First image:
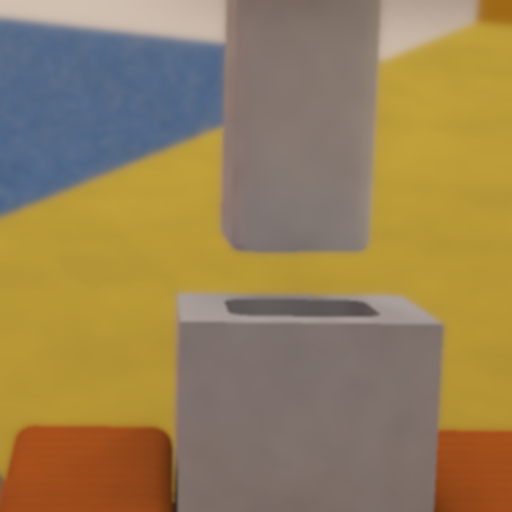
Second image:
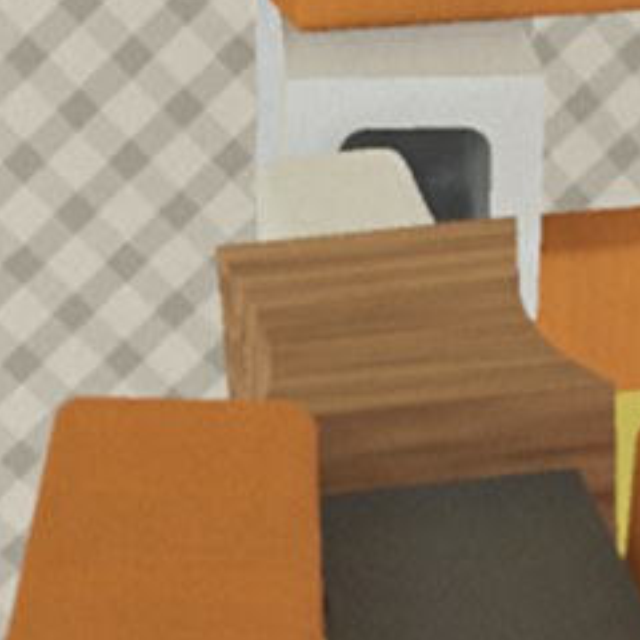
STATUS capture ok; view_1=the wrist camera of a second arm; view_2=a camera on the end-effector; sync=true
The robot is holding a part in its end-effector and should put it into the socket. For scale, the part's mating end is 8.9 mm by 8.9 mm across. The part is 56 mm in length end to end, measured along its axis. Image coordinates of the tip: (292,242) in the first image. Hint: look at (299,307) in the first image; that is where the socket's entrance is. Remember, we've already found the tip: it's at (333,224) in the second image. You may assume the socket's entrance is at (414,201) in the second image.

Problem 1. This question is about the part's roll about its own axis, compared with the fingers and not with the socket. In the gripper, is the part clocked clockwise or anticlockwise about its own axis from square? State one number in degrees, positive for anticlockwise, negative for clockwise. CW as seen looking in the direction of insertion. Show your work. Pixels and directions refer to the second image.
Across its tip, its midline runs from (261,231) to (404,217)
Square in the fingers, that would run from (261,224) to (404,223)
So it's rolled about 6° anticlockwise
Answer: 6

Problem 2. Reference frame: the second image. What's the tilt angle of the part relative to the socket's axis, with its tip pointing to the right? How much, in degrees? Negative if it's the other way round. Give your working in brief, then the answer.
Tip at (333,224)
30 mm back along its center line: (407,426)
If it were straight, that would be at (361,426)
The difference has a component of 44.7 px to the right
At about 21.06 px/mm, that's 44.7 / 21.06 = 2.1 mm
Its tail end leans asin(2.1 / 30) = 4° that way, so its tip points to the left
Answer: -4

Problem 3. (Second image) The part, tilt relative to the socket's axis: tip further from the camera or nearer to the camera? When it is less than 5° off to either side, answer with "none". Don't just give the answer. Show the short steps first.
Tip at (333,224)
30 mm back along its center line: (407,426)
If it were straight, that would be at (361,426)
The difference has a component of 9.2 px further from the camera
At about 19.26 px/mm, that's 9.2 / 19.26 = 0.5 mm
Its tail end leans asin(0.5 / 30) = 1° that way, so its tip points nearer to the camera
Answer: none

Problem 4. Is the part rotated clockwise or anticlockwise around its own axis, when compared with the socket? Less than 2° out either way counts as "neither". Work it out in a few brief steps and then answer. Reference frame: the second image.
Across its tip, its midline runs from (261,231) to (404,217)
Matched to the socket, that would run from (261,227) to (404,221)
So it's rolled about 4° anticlockwise
Answer: anticlockwise

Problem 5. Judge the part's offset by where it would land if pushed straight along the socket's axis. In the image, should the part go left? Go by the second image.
No

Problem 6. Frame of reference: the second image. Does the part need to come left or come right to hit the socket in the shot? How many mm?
Right, 5.0 mm
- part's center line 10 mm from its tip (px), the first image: (298,86)
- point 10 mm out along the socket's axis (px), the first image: (305,145)
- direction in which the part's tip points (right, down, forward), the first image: [0.00, 0.96, 0.29]
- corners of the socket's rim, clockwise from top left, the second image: (337,128), (493,126), (488,273), (337,275)
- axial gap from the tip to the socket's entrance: 3.7 mm
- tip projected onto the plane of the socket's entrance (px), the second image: (330,204)
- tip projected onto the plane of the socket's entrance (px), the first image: (290,298)
